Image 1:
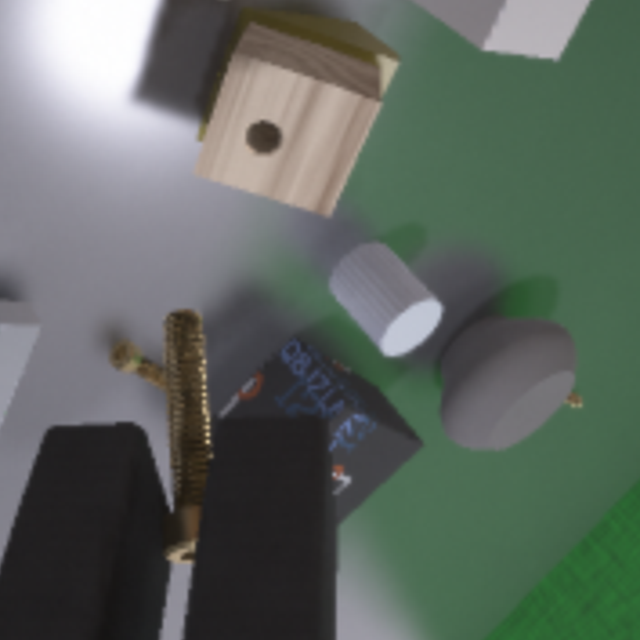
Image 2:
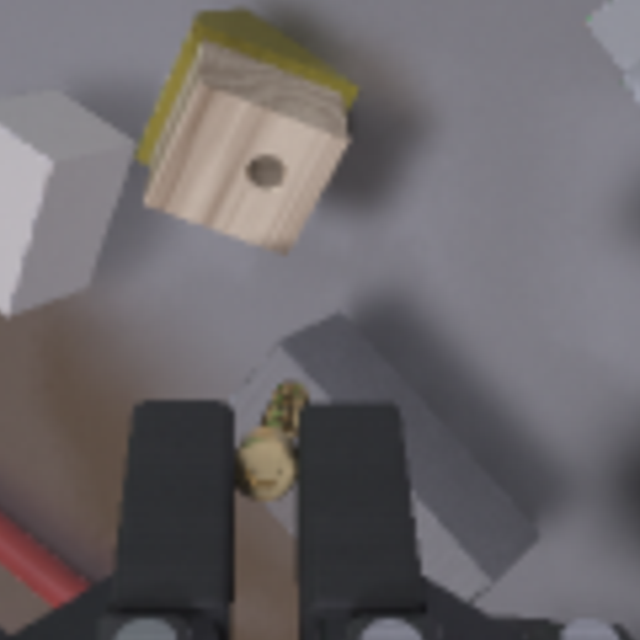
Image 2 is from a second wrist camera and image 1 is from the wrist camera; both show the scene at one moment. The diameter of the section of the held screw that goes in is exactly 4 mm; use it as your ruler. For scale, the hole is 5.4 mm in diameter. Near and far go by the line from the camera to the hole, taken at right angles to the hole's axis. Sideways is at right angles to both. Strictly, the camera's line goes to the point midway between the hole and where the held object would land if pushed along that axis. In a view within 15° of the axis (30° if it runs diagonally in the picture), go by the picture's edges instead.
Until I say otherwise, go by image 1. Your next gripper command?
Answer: Tilt the held screw's back end 15.2 deg left and 18.2 deg closer to the camera, pivoting on its leading end. Shift the held screw 3 mm right and 1 mm farther from the camera. Then guide it straight in.

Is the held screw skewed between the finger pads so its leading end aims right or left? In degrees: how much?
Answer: Left, 7.7 deg

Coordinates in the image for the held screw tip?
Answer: (183, 319)

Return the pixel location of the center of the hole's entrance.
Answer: (262, 138)

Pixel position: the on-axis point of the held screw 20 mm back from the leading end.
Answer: (194, 510)

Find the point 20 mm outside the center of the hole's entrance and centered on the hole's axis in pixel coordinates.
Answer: (244, 200)

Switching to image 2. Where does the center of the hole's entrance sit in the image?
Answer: (266, 173)

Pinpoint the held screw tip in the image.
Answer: (291, 396)

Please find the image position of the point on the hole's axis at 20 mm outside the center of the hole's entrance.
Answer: (267, 247)

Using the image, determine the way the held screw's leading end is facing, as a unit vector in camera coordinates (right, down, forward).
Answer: [0.13, -0.39, 0.91]

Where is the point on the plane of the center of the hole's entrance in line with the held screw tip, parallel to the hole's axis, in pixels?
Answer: (283, 185)

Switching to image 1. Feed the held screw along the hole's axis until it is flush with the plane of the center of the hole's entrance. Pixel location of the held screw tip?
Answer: (245, 127)

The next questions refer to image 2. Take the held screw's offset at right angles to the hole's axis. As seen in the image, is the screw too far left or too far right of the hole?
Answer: Too far right
